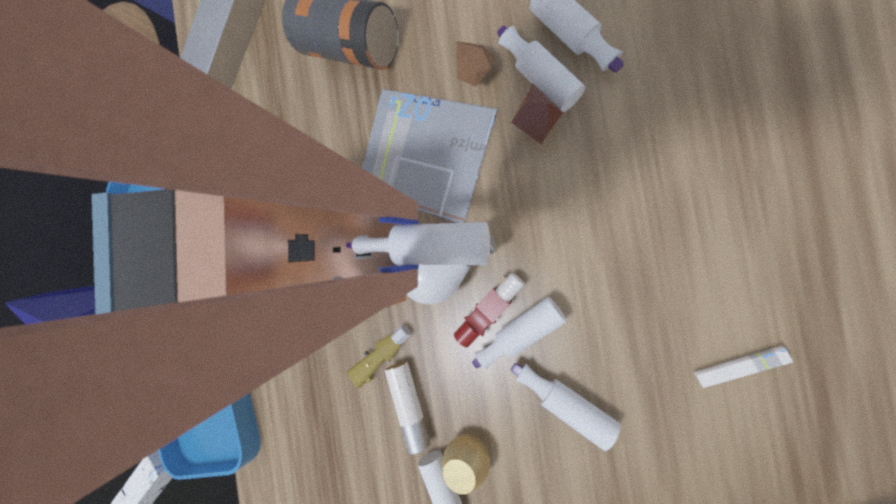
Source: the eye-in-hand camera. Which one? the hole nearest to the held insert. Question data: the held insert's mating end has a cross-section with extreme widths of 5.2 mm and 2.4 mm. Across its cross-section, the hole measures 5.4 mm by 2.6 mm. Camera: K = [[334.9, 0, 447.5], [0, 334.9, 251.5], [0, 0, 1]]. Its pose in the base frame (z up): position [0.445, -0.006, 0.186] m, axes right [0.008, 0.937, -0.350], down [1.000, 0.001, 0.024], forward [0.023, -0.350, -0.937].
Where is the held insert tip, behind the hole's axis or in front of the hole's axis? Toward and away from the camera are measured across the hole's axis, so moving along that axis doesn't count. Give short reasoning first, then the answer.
Tip at (348, 245), hole at (336, 249)
Gap along the axis ≈ 9.5 mm
Pushed straight in, it lands at (329, 245)
Its miss has a component of 6.9 px toward the viewer
Scale that way ≈ 1.6 px/mm
Offset = 6.9 / 1.6 = 4.3 mm
So: In front
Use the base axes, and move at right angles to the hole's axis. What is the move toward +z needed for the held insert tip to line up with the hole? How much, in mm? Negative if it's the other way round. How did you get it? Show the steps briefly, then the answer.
Move toward the bottom of the picture ≈ 1.8 mm, along [1.00, 0.00, 0.01]
Move away from the viewer ≈ 4.3 mm, along [0.01, 0.00, -1.00]
z: 1.8 × 0.01 + 4.3 × -1.0 = -4.3 mm
So: -4.3
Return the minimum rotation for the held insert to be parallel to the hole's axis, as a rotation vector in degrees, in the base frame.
[3, 0, 0]
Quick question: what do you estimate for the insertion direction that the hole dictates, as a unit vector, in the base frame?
[0.00, -1.00, 0.00]
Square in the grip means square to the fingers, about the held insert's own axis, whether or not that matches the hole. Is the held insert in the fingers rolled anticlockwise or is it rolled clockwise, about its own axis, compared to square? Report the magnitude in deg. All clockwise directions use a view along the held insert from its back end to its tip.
Unclear from this view: somewhere between 22 degrees clockwise and 8 degrees anticlockwise. A closer look or another angle would help.
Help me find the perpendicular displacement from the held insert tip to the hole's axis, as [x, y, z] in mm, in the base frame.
[1.9, 0.0, -4.3]
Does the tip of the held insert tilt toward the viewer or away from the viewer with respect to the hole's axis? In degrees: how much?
Toward, 3 degrees
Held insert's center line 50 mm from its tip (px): (469, 244)
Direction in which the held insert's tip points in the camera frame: [-0.95, 0.00, 0.30]
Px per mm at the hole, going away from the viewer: 1.6
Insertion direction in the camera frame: [-0.94, 0.00, 0.35]
